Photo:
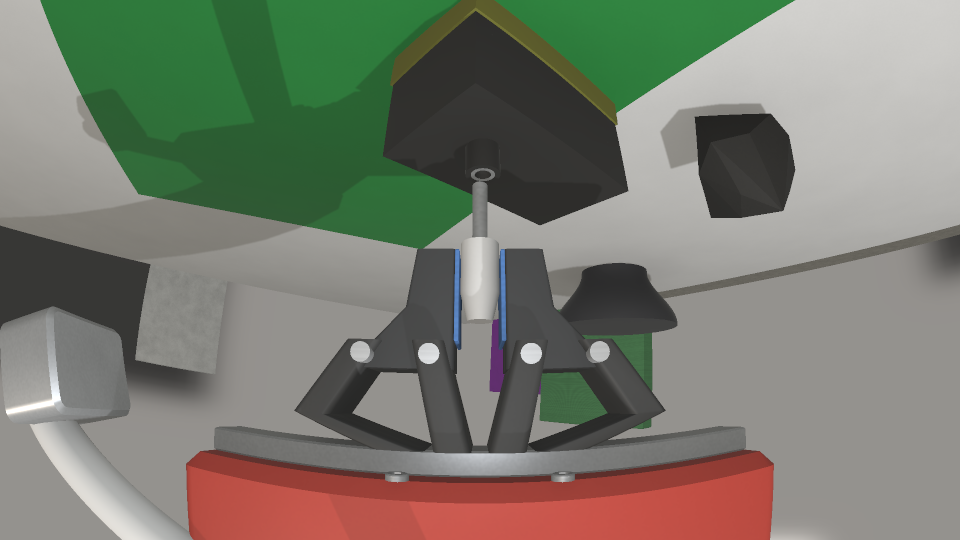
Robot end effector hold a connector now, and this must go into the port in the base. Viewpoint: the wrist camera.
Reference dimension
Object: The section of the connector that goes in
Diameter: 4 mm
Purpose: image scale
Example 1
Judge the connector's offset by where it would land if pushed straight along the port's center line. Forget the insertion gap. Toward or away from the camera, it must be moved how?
Toward the camera
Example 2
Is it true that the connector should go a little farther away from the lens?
No
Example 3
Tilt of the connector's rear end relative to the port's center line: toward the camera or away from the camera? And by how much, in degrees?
away, 1 deg
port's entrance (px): (482, 174)
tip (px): (479, 183)
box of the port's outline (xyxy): [474, 170, 491, 178]
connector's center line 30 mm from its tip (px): (479, 289)
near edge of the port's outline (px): (482, 170)
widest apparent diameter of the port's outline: 16 px
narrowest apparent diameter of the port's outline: 9 px
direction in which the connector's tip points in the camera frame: [0.00, -0.95, 0.31]
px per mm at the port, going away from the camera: 1.9
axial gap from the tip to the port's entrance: 0.0020 m
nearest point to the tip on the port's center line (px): (482, 180)
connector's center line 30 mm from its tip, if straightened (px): (480, 289)
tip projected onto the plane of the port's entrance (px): (479, 177)
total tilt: 1 deg
